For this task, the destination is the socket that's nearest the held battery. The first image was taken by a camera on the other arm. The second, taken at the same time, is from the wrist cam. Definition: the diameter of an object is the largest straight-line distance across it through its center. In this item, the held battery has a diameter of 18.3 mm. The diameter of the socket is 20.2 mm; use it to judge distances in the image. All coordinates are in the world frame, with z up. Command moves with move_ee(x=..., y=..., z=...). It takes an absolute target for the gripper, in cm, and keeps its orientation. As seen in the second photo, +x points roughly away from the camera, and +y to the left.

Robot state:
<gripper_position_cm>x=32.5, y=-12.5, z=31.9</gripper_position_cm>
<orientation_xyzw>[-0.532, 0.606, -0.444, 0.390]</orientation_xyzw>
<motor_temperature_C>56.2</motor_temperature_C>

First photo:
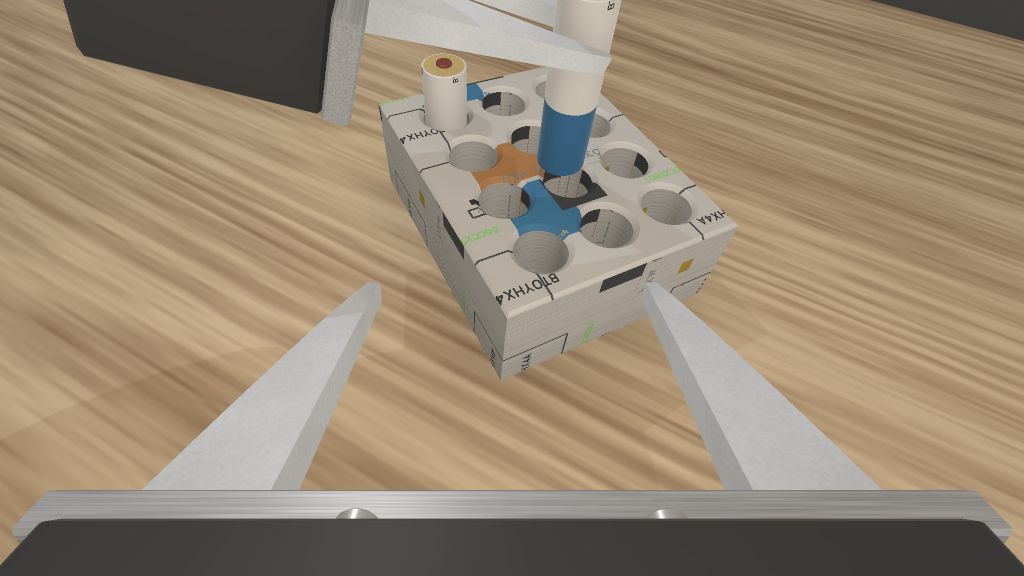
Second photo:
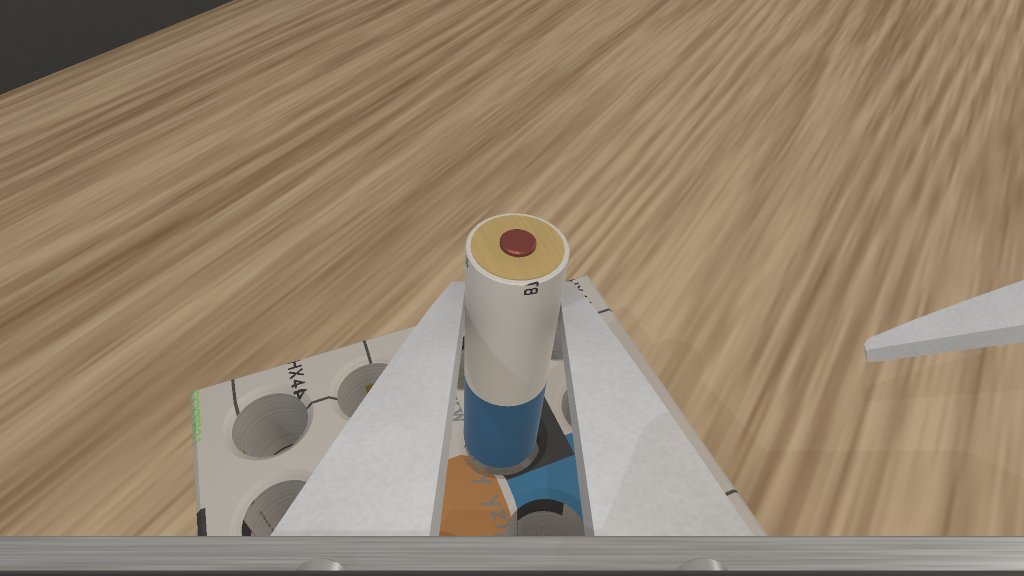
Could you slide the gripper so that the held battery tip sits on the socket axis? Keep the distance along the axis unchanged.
move_ee(x=32.9, y=-12.6, z=31.9)
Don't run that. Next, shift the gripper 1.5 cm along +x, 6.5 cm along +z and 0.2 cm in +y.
move_ee(x=34.0, y=-12.3, z=38.4)
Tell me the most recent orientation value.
[-0.532, 0.606, -0.444, 0.390]
